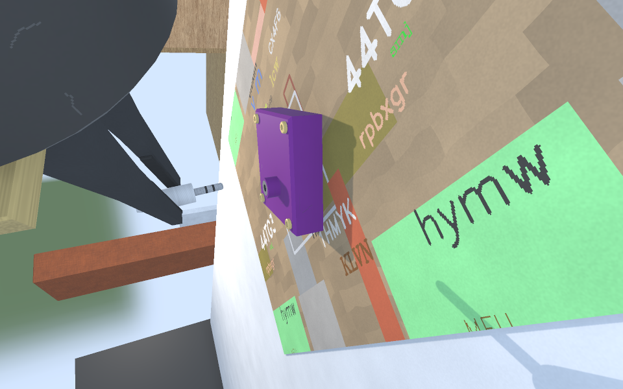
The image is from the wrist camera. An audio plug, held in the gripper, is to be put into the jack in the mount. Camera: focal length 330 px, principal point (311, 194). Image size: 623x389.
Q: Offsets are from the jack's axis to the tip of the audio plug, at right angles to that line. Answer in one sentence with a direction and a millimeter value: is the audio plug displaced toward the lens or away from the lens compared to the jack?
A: It is displaced 12.3 mm toward the lens.

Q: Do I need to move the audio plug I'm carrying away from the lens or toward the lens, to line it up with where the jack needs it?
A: I need to move it away from the lens.

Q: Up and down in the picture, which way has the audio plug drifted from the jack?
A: Up

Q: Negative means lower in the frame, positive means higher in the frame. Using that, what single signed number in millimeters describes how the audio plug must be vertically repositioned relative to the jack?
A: -4.4 mm

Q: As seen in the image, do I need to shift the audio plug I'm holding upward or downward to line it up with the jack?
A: downward

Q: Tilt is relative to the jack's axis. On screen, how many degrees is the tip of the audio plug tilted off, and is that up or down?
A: 4.9°, up

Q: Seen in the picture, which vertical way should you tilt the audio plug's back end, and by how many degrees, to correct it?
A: Up, 4.9°
